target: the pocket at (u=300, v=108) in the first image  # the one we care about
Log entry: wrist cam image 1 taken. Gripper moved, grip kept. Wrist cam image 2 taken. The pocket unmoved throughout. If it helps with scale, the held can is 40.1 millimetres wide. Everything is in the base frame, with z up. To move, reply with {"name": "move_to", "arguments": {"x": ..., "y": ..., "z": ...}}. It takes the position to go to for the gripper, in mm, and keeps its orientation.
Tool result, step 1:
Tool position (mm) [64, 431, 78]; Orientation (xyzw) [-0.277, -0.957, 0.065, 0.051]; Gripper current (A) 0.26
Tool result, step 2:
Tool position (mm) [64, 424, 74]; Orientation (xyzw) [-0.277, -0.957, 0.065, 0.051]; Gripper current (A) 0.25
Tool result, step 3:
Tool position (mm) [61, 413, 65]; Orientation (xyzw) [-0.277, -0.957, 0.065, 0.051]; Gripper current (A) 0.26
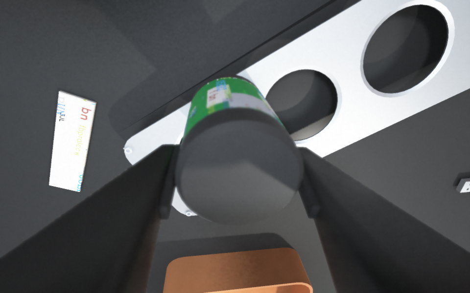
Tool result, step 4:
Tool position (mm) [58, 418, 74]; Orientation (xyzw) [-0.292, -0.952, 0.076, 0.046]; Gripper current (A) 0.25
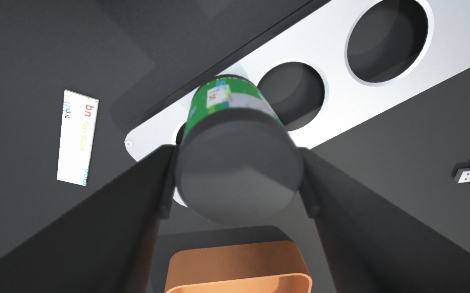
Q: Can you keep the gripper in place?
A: {"name": "move_to", "arguments": {"x": 58, "y": 418, "z": 74}}
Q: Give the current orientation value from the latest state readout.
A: [-0.292, -0.952, 0.076, 0.046]
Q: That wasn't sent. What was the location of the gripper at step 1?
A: [64, 431, 78]
